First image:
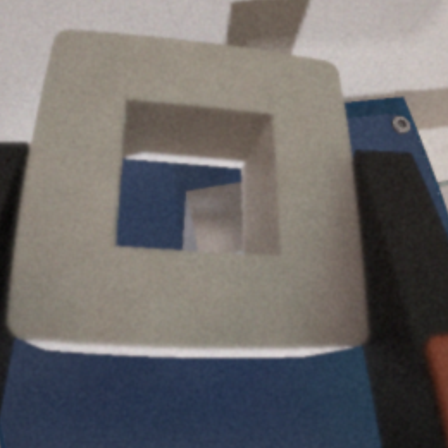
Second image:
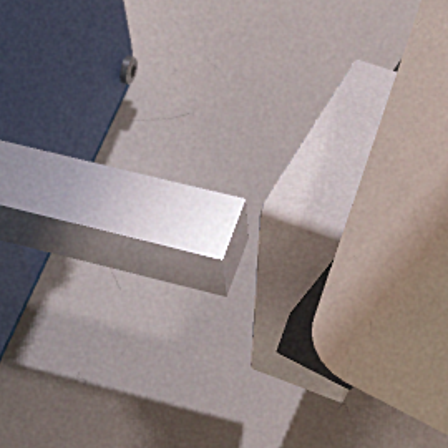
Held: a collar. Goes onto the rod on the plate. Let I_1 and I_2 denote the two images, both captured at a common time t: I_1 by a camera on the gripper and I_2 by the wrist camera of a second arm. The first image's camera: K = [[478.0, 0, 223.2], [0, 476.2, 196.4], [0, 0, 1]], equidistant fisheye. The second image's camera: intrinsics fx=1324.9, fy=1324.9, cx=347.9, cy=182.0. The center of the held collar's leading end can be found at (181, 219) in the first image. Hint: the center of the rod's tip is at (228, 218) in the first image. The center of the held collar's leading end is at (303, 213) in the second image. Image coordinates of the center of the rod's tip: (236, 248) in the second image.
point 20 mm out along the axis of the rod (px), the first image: (243, 173)
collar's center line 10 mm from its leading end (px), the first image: (190, 196)
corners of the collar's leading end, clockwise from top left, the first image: (64, 95), (299, 118), (315, 355), (33, 348)
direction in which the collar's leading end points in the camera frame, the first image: [-0.21, 0.37, 0.90]
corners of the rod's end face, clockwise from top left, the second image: (245, 199), (248, 237), (226, 297), (222, 259)
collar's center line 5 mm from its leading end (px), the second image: (329, 222)
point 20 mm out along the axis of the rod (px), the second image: (343, 274)
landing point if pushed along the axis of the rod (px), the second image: (251, 201)
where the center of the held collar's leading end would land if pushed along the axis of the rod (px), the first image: (180, 237)

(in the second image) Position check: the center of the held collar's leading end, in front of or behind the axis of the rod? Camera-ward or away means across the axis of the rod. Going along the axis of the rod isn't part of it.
behind

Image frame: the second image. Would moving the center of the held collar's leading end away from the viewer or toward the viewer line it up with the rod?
toward

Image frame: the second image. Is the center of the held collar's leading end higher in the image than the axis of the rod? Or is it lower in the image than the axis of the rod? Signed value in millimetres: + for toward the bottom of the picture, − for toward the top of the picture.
-8.9

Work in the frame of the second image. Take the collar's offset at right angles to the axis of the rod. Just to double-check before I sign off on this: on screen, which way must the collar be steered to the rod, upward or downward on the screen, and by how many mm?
Downward, 8.9 mm

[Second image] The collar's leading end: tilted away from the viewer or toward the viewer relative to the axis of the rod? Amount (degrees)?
4° away

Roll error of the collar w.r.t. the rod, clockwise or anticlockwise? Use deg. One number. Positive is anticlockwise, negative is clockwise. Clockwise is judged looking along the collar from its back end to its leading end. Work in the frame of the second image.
-12

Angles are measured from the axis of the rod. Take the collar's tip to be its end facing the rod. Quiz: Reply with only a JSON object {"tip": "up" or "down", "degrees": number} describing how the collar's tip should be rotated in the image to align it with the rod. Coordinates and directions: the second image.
{"tip": "down", "degrees": 6}

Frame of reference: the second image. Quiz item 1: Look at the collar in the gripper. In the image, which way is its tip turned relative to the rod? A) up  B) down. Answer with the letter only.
A

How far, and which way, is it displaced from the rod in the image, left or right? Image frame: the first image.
7.7 mm left

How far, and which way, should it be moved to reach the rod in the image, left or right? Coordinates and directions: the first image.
7.7 mm right
